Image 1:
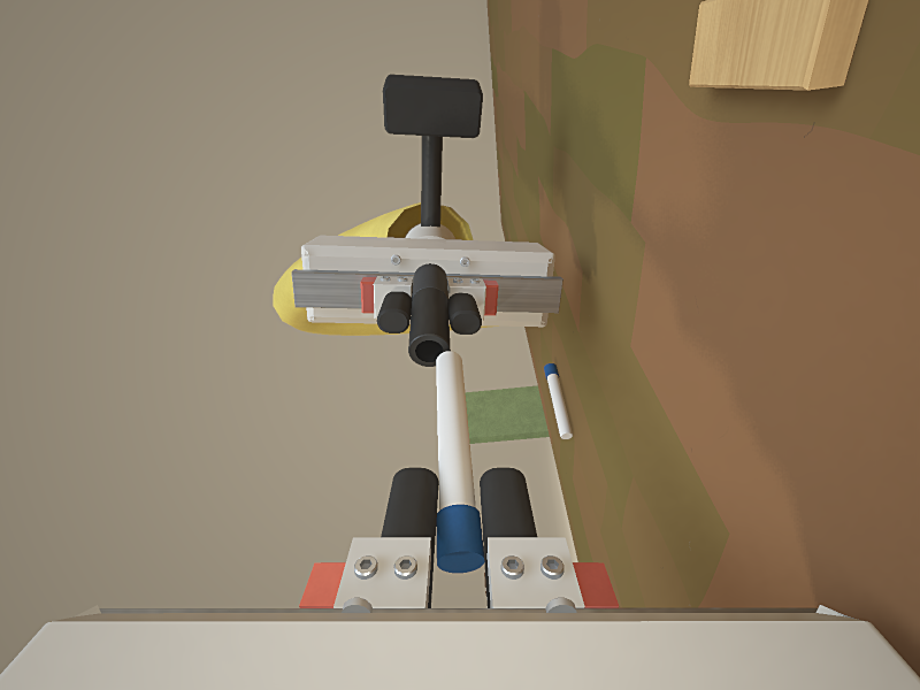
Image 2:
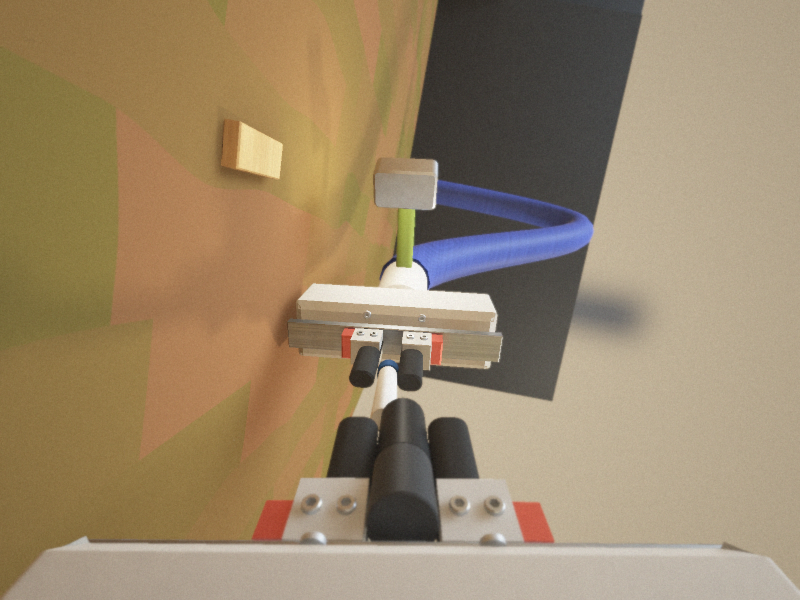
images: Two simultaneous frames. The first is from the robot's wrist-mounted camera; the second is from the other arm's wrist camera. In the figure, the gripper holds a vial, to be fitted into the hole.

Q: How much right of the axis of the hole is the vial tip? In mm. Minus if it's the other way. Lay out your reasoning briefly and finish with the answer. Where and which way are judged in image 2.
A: Tip at [383, 419], hole at [402, 418]
Gap along the axis ≈ 2.6 mm
Pushed straight in, it lands at [382, 422]
Its miss has a component of 20.0 px left
Scale that way ≈ 2.73 px/mm
Offset = 20.0 / 2.73 = 7.3 mm
Final answer: -7.3
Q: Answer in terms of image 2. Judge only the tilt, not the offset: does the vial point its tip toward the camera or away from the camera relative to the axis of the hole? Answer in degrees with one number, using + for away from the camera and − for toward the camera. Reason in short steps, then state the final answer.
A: Tip at [383, 419]
50 mm back along its center line: [387, 381]
If it were straight, that would be at [388, 378]
The difference has a component of 3.5 px away from the camera
At about 1.93 px/mm, that's 3.5 / 1.93 = 1.8 mm
Its back end leans asin(1.8 / 50) = 2° that way, so its tip points toward the camera
Final answer: -2
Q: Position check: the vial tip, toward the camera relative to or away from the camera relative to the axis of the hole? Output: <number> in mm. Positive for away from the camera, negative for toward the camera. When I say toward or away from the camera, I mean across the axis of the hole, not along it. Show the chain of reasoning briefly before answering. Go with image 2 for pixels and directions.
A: Image 2: tip at [383, 419], hole at [402, 418]
Image 1: tip at [449, 360], hole at [429, 351]
Let g be the gap along the axis, d the offset away from image 2's camera, and s the offset to the right in image 2
s ≈ -7.3 mm
In image 2 it looks -0.6 mm out along the axis: 0.4 g - 0.92 d - 0.06 s = -0.6
In image 1 it looks 3.1 mm out along the axis: 0.62 g + 0.78 d + 0.05 s = 3.1
Solving: g = 2.7 mm, d = 2.3 mm
Final answer: 2.3
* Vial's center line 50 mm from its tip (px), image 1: [455, 475]
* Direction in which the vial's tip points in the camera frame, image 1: [-0.06, -0.64, 0.77]
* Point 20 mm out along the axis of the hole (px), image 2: [403, 398]
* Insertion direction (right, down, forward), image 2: [-0.01, 0.10, -0.99]
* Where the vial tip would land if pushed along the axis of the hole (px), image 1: [448, 355]
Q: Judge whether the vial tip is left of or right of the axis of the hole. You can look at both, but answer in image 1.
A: Right
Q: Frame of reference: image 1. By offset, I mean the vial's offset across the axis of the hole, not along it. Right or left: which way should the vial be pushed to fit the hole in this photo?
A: It should be pushed to the left.
